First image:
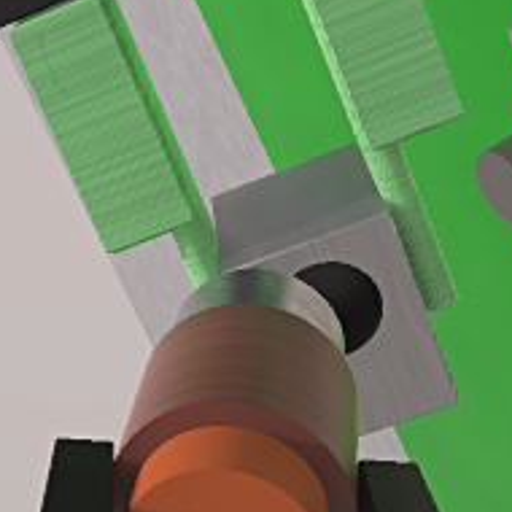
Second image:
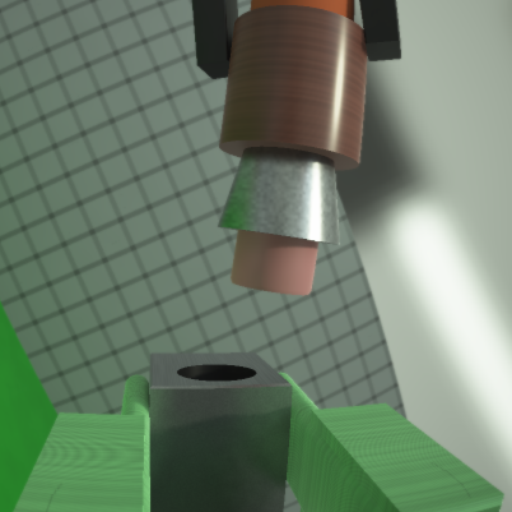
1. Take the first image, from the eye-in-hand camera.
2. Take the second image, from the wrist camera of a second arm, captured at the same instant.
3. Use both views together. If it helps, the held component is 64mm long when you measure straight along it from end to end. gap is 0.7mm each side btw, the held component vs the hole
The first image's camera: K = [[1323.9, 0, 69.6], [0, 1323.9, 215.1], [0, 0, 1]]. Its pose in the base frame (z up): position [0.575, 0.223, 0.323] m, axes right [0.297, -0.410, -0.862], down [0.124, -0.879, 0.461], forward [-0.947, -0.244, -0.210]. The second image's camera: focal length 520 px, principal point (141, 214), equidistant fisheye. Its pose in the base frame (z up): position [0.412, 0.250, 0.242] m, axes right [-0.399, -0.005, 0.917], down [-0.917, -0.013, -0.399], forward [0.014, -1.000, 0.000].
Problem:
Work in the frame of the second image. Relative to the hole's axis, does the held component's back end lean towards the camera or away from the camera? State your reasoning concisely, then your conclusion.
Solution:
If it were straight, the held component would be seen about 87° from end-on
It's seen about 85° from end-on
Its back end leans 87 - 85 = 2° towards the camera, so its leading end points away from the camera
So: Towards

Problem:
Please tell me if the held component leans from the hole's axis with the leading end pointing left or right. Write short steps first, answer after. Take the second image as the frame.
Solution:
Leading end at (270, 288)
50 mm back along its center line: (299, 55)
If it were straight, that would be at (264, 56)
The difference has a component of 34.3 px right
At about 4.52 px/mm, that's 34.3 / 4.52 = 7.6 mm
Its back end leans asin(7.6 / 50) = 9° that way, so its leading end points left
So: Left

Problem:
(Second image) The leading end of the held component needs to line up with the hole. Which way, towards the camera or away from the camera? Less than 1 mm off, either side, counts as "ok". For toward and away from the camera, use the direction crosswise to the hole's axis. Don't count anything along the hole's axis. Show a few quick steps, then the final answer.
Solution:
The second image: leading end at (270, 288), hole at (216, 372)
The first image: leading end at (262, 316), hole at (329, 310)
Let g be the gap along the axis, d the offset away from the second image's camera, and s the offset to the right in the second image
s ≈ 11.4 mm
In the second image it looks 17.2 mm out along the axis: 0.98 g + 0.21 d - 0.01 s = 17.2
In the first image it looks -2.0 mm out along the axis: 0.45 g + 0.89 d - 0.09 s = -2.0
Solving: g = 20.1 mm, d = -11.2 mm
So: Away

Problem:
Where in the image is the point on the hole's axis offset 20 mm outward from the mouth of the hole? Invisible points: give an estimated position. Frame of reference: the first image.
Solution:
(345, 365)

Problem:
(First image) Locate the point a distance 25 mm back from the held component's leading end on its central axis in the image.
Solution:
(249, 392)

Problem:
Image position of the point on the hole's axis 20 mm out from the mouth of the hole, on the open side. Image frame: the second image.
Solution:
(218, 286)

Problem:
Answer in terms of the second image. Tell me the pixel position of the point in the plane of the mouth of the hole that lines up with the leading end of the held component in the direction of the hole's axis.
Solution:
(267, 384)

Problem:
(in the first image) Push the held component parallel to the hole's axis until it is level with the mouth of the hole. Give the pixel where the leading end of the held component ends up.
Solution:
(252, 265)
